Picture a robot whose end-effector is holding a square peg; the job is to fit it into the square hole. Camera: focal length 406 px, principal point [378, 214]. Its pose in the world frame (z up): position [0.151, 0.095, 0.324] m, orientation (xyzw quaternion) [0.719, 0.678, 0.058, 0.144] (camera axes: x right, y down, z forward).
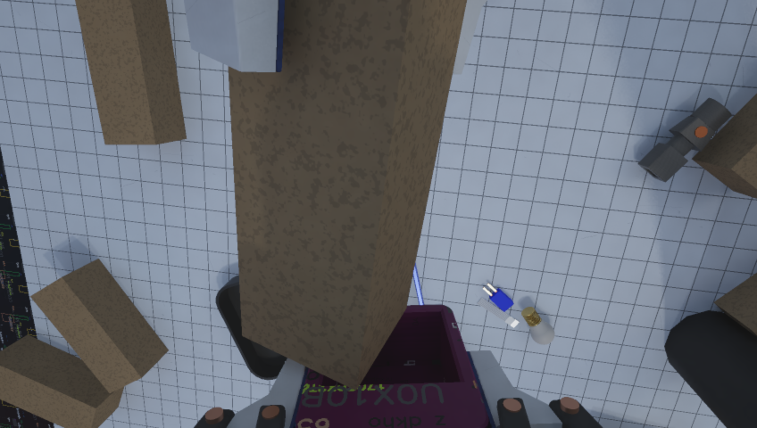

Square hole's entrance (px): [389, 341]
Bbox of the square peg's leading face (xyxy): [242, 271, 406, 390]
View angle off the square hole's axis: 56 degrees
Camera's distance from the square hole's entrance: 14.7 cm
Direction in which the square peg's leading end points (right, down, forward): [-0.12, 0.88, 0.47]
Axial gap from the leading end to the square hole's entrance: 7 mm
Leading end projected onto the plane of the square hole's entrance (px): [331, 339]
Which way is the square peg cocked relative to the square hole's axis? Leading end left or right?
Left
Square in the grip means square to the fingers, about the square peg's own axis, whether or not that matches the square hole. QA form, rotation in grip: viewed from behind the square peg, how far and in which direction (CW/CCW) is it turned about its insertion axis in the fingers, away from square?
22° CCW
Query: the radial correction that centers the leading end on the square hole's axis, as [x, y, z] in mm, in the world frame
[0.7, 20.2, 0.0]
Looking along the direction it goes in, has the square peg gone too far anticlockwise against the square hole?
No
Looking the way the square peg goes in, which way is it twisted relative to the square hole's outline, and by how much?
Clockwise, 24°
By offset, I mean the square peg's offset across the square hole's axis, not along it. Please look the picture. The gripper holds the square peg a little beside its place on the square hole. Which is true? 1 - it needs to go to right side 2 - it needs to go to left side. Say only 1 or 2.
1
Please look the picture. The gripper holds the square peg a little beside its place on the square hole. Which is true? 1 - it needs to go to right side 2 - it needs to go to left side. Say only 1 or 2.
1
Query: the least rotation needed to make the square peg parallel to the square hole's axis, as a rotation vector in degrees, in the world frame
[0, -11, 10]
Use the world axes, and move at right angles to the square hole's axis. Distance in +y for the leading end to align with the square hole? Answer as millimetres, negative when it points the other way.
20
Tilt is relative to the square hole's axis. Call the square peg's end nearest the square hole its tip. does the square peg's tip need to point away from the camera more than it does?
no
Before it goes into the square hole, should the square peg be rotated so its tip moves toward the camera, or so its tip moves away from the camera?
It should be rotated so its tip moves toward the camera.
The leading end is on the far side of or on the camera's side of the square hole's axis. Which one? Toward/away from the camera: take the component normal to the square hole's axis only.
Far side
